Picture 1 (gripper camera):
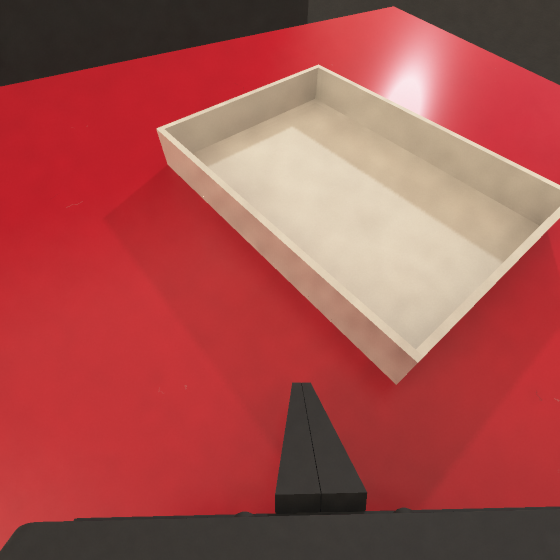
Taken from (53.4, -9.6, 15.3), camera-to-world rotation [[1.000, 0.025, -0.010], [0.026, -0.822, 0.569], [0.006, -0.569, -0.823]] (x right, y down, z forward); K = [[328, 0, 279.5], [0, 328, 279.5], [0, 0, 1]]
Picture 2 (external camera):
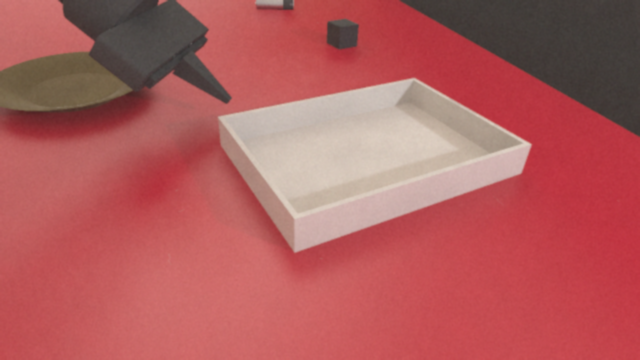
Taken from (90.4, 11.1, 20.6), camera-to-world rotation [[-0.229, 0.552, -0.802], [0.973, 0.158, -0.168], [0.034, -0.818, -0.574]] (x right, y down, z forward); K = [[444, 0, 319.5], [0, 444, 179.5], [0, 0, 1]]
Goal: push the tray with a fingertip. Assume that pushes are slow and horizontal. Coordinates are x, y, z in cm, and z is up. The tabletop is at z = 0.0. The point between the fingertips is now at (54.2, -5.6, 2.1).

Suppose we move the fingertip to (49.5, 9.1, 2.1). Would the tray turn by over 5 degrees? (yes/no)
yes

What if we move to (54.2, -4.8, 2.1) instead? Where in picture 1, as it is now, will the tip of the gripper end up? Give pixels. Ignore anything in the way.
(300, 366)

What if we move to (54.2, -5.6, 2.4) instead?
(301, 382)

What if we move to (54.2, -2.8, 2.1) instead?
(300, 322)

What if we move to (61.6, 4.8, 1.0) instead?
(420, 222)

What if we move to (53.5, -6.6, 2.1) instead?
(282, 412)

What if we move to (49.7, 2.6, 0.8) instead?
(220, 247)
